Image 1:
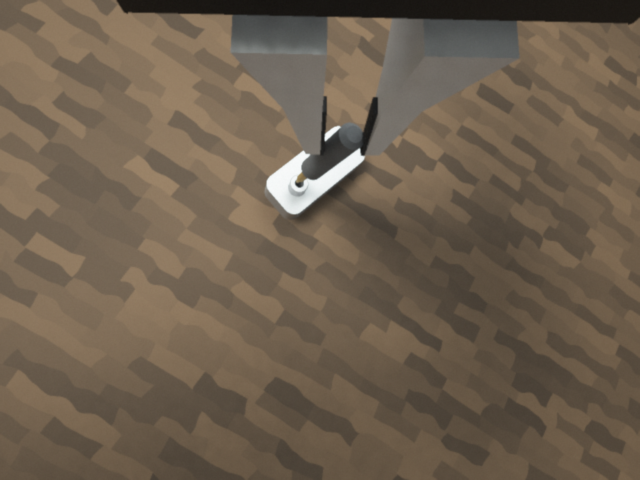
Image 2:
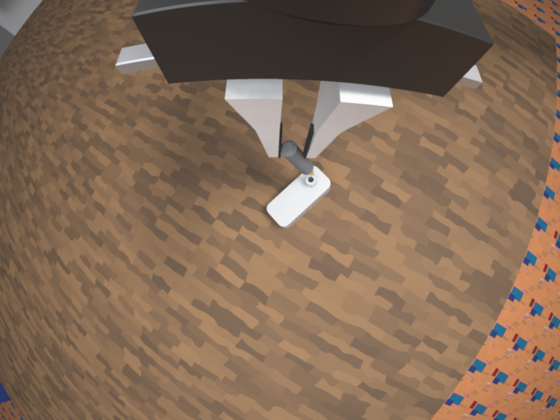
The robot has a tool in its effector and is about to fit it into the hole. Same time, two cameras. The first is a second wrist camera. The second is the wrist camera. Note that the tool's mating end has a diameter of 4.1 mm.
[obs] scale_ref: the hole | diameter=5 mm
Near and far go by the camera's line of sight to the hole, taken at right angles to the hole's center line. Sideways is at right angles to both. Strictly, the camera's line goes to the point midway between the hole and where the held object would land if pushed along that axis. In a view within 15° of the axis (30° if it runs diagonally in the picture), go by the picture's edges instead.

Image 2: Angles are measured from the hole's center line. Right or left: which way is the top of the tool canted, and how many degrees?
Left, 11 degrees
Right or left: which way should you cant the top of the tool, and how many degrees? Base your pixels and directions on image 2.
Right, 11 degrees
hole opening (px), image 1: (299, 183)
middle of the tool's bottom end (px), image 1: (296, 181)
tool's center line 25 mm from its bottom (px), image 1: (316, 165)
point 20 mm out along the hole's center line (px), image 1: (306, 170)
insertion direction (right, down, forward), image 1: [-0.21, 0.17, 0.96]
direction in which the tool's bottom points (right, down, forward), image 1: [-0.40, 0.16, 0.90]
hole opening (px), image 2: (310, 179)
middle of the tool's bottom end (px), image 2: (313, 175)
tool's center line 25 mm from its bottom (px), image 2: (304, 165)
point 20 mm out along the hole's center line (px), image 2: (309, 172)
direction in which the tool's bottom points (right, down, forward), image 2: [0.36, 0.15, 0.92]
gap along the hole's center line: 7 mm
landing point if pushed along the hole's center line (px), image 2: (313, 177)
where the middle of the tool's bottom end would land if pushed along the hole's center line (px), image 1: (294, 185)
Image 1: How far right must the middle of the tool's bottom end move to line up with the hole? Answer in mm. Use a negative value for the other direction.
2
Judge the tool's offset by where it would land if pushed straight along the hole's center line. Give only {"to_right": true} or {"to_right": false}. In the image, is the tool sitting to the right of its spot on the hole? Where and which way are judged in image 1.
{"to_right": false}
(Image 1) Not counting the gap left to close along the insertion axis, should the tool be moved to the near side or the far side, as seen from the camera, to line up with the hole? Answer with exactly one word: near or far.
far
